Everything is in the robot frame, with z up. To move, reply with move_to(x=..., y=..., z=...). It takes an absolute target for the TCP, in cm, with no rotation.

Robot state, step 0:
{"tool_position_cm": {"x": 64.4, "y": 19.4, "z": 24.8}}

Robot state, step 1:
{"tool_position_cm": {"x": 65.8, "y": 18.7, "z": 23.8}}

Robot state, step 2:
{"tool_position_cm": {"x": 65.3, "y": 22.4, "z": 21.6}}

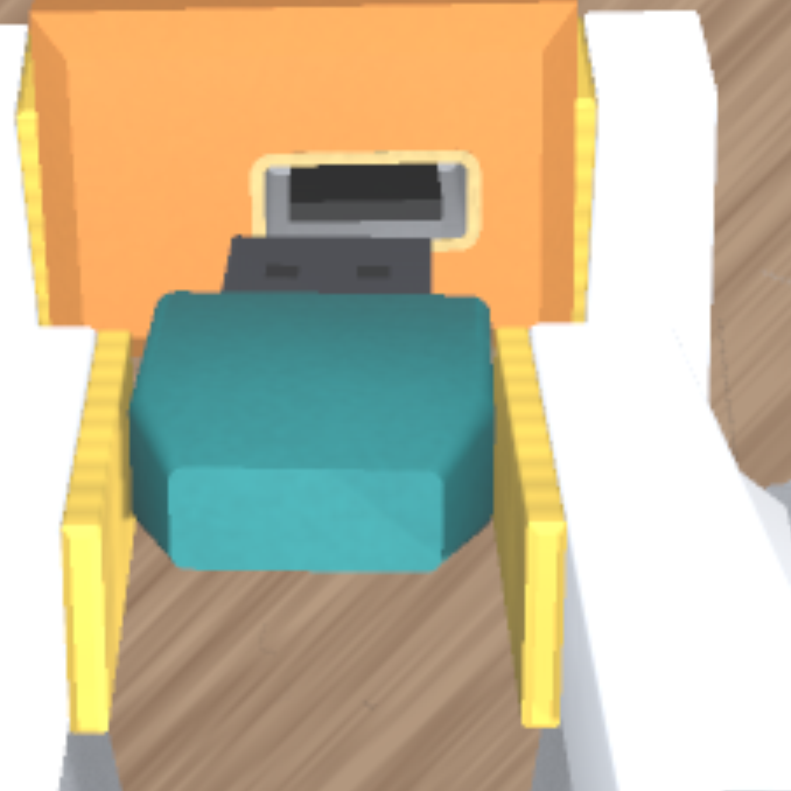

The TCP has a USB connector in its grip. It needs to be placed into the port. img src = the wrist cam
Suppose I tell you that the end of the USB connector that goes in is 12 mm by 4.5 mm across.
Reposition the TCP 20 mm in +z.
move_to(x=65.3, y=22.4, z=23.6)
